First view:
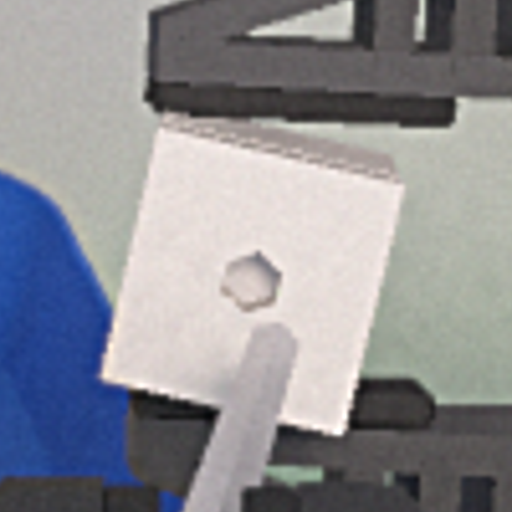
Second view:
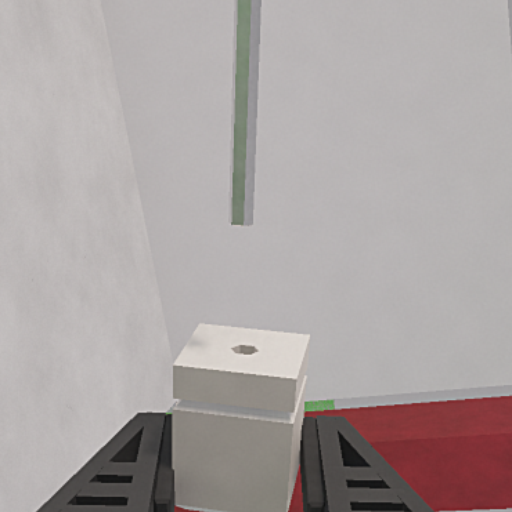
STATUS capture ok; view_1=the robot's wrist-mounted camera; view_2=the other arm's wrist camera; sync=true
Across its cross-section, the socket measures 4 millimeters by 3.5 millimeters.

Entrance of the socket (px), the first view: x=251, y=283
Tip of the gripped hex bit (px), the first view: x=272, y=347
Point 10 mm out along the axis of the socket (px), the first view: x=251, y=304
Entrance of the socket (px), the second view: x=244, y=349
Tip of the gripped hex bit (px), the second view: x=240, y=224
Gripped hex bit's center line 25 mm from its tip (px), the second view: x=247, y=19
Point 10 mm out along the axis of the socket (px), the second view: x=248, y=282
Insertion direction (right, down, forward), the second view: [-0.04, 0.90, 0.43]
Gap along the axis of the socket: 18 mm
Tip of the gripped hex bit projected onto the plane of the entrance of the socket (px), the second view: x=235, y=352
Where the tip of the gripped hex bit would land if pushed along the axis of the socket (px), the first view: x=270, y=304

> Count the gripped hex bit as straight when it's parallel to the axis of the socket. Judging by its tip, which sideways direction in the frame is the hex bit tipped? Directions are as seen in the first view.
Right

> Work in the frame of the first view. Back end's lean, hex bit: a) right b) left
b

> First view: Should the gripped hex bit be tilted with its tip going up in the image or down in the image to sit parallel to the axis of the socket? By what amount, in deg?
0 deg

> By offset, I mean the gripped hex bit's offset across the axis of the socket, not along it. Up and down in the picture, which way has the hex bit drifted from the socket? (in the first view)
Down

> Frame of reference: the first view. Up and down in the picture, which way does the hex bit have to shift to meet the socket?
Up

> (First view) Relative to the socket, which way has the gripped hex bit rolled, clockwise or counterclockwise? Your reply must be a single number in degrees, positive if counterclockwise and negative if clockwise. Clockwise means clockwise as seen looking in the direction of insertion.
-6

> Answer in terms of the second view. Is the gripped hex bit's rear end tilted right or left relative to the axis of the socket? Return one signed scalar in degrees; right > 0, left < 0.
-1

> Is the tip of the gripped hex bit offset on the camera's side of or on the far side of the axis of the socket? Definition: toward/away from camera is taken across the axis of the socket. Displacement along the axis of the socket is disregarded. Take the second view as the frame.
Camera's side

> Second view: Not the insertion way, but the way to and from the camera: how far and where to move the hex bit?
1 mm farther from the camera
